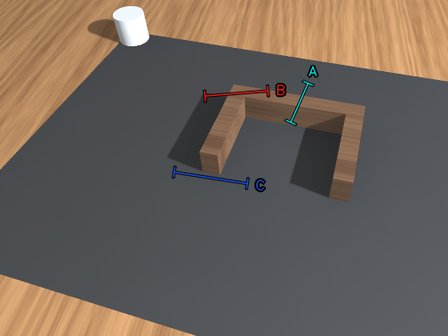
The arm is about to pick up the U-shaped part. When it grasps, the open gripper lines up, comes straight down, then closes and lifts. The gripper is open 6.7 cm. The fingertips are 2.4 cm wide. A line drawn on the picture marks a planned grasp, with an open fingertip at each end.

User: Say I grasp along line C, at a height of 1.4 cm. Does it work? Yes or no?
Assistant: No
